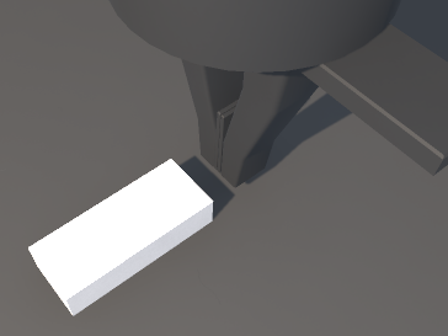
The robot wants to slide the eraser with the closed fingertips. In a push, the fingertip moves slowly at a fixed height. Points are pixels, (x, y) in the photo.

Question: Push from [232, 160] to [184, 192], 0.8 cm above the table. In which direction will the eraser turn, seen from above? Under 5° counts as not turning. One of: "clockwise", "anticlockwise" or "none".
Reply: none
